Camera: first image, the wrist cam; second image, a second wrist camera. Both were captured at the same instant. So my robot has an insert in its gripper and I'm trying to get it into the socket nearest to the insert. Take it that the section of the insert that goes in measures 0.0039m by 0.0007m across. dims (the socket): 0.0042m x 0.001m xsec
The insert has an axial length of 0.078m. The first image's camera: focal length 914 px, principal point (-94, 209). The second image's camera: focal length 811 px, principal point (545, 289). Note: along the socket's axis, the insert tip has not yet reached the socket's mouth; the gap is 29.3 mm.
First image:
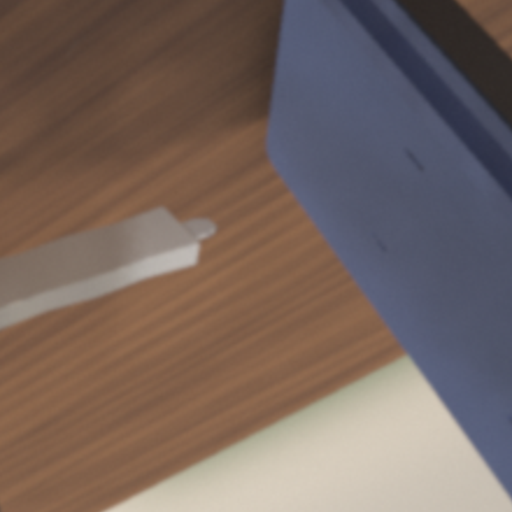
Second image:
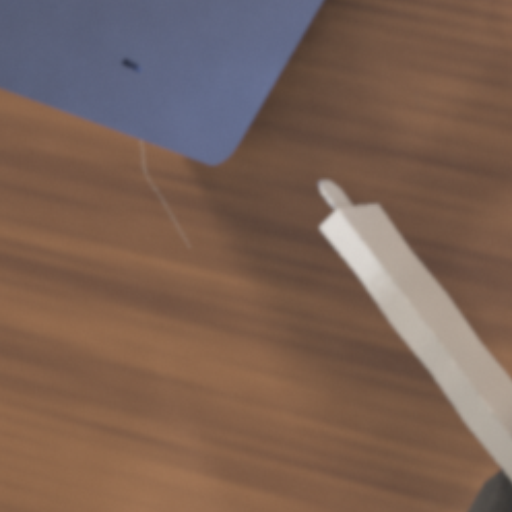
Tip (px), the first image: (212, 223)
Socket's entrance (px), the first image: (413, 159)
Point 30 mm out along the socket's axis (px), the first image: (222, 249)
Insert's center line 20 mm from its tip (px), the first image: (94, 261)
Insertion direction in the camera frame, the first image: [0.90, -0.44, -0.07]
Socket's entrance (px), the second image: (132, 65)
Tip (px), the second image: (324, 181)
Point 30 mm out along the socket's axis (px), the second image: (316, 178)
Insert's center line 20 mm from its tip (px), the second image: (412, 298)
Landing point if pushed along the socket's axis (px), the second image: (150, 75)
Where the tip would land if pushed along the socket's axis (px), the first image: (396, 137)

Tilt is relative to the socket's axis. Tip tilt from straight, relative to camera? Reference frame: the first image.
20° away from the camera.

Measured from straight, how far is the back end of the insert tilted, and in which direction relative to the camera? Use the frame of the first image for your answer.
20°, toward the camera

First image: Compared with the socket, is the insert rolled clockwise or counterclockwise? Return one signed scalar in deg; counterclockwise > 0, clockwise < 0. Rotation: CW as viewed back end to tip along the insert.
19

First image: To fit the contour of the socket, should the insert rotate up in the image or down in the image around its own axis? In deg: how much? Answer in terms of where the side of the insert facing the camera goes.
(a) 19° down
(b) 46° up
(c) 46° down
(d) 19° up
a

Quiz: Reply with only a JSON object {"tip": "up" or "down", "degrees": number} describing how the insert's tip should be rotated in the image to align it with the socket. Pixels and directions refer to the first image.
{"tip": "up", "degrees": 6}

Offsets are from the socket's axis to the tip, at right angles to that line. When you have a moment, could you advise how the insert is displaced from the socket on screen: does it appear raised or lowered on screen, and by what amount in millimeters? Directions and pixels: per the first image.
Raised, 4.0 mm

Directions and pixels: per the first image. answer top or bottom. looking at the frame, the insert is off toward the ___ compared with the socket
top

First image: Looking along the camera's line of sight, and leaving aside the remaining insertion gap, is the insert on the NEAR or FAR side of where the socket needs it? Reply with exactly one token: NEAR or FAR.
FAR

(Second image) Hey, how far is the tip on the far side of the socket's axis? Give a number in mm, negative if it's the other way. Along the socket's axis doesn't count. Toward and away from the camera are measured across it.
4.2

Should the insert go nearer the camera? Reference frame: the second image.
Yes
